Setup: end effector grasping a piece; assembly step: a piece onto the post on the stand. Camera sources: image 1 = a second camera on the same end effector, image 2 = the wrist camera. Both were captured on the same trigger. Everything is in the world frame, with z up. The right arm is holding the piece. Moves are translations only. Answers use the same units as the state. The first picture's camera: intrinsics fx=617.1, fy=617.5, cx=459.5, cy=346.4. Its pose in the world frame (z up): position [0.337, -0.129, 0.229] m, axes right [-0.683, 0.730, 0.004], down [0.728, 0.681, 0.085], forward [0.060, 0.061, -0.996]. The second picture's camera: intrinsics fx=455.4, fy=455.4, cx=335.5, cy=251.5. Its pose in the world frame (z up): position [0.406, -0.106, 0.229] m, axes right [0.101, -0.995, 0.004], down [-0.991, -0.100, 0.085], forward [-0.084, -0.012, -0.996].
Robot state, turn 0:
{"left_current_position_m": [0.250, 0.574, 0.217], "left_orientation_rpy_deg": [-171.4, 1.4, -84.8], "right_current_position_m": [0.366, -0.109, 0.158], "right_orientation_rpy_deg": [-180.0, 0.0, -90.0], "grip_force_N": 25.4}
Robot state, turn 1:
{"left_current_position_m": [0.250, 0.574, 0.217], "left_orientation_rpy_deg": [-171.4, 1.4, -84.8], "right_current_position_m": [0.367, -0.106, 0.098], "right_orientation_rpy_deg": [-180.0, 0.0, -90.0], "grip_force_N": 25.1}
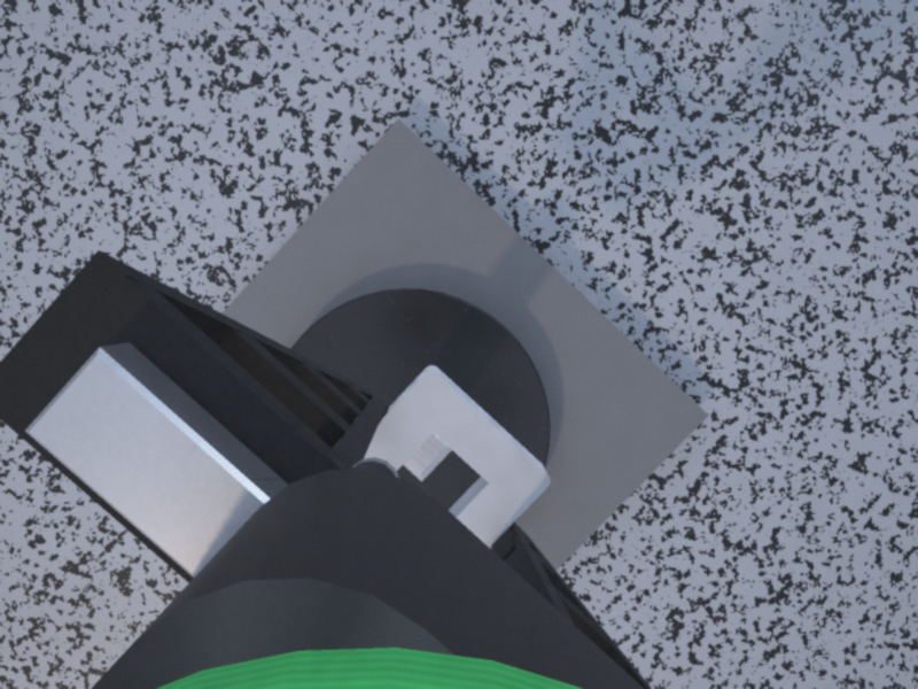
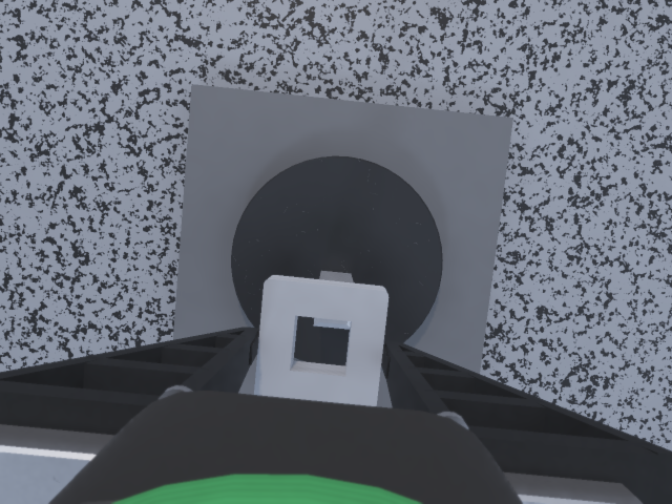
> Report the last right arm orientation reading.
[-180.0, 0.0, -90.0]

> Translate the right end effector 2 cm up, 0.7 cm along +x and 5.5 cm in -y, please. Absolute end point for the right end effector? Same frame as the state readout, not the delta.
[0.374, -0.161, 0.118]

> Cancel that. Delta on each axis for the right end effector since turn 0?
[0.001, 0.003, -0.060]
